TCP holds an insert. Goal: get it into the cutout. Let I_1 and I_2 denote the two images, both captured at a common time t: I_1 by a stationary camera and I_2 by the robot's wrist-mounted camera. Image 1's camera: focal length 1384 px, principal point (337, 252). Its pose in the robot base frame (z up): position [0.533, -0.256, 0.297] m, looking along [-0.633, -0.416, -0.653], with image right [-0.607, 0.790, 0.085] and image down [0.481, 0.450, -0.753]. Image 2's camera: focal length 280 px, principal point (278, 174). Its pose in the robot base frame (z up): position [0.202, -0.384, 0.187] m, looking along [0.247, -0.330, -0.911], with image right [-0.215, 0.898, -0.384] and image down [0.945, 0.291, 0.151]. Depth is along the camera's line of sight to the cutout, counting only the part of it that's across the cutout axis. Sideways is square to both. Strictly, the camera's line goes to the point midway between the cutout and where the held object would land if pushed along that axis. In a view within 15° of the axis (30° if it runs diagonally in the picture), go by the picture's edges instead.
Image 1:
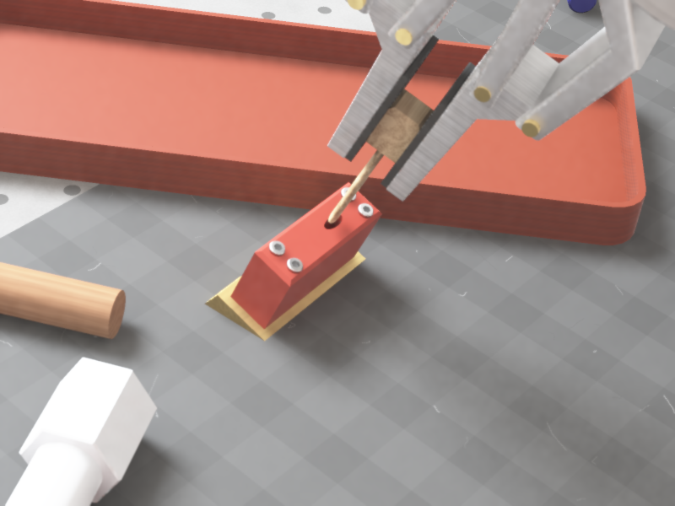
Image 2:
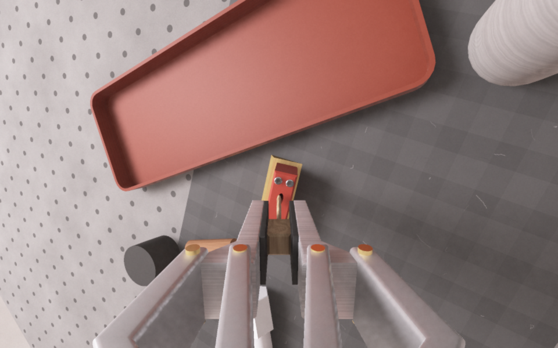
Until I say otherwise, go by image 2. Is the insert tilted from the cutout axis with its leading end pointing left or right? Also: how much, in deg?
Left, 3°

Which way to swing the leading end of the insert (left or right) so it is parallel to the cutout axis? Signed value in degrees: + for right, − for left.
+3

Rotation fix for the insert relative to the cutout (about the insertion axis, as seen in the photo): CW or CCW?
CW
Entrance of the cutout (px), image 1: (333, 221)
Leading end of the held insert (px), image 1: (334, 216)
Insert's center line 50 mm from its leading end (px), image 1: (404, 120)
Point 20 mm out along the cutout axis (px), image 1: (357, 183)
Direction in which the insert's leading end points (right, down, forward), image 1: [-0.39, 0.51, 0.77]
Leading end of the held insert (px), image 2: (278, 200)
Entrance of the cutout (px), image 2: (280, 199)
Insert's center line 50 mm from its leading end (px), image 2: (278, 239)
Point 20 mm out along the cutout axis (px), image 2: (278, 211)
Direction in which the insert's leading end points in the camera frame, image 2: [0.00, -0.26, 0.97]
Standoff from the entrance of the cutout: 2.4 mm
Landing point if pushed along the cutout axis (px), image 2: (279, 199)
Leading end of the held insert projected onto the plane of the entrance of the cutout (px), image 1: (331, 220)
